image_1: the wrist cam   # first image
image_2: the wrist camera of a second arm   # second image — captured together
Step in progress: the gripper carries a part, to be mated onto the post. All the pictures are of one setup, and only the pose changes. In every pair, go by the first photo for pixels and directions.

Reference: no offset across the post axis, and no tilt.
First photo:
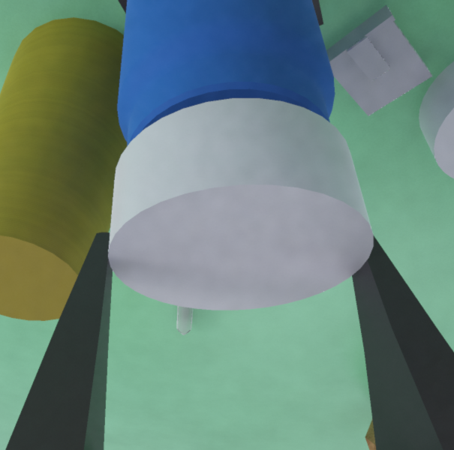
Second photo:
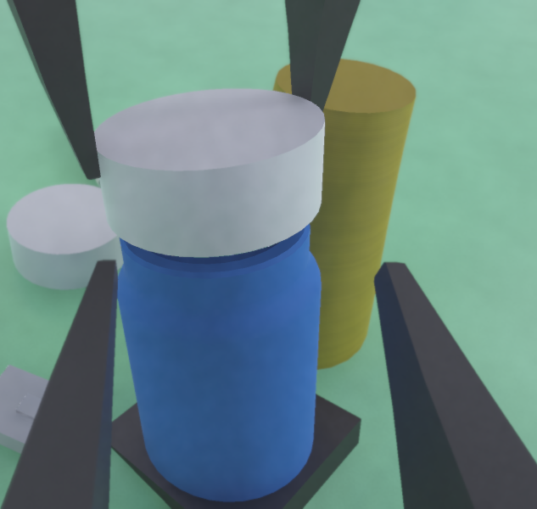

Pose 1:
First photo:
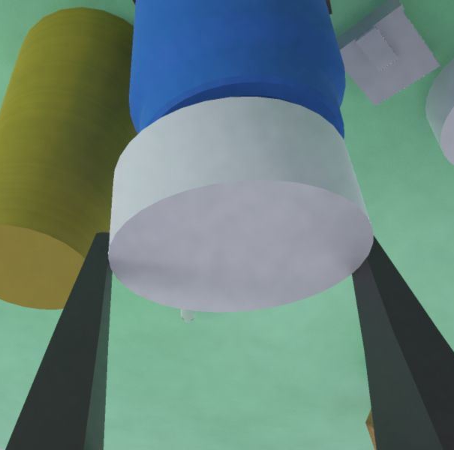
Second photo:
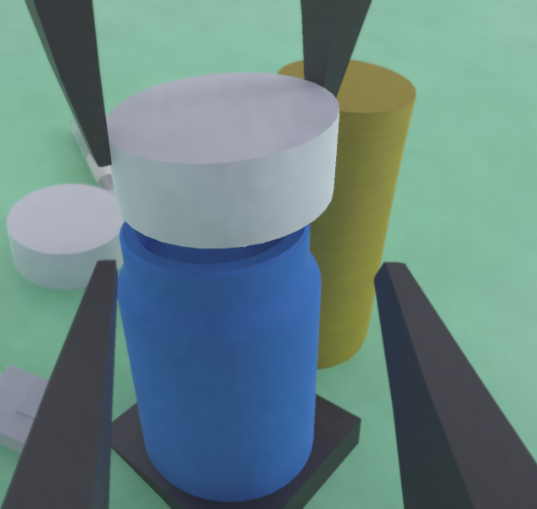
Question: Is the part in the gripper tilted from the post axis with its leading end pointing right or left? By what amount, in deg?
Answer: left, 2°
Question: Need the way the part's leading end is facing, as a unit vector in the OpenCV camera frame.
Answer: [0.01, -0.83, 0.56]
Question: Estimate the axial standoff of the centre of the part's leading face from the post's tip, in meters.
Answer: 0.0081 m

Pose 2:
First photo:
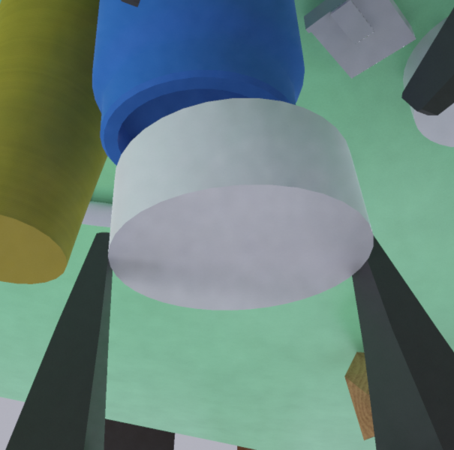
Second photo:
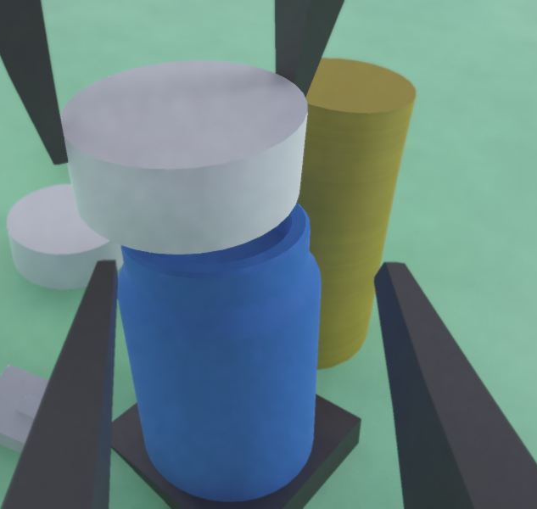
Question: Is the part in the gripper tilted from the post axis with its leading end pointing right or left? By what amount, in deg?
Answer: left, 1°
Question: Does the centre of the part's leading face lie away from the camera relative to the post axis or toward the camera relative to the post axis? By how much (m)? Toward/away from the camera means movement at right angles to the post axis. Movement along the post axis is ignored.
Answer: toward, 0.0010 m
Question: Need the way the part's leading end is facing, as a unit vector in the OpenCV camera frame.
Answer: [0.03, -0.85, 0.53]
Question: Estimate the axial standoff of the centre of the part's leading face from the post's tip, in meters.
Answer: 0.0122 m
